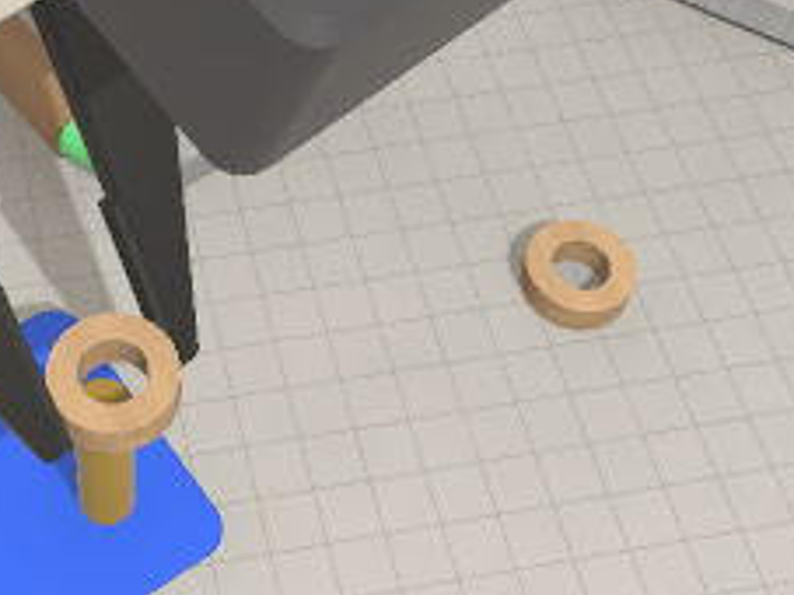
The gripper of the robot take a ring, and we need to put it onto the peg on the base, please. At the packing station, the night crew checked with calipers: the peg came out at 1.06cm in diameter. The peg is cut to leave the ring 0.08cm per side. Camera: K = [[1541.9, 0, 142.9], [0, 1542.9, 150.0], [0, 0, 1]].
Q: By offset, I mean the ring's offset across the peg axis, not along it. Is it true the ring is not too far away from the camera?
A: No
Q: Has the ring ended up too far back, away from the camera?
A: Yes
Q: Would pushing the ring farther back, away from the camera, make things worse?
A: Yes
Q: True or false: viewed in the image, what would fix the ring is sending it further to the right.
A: False
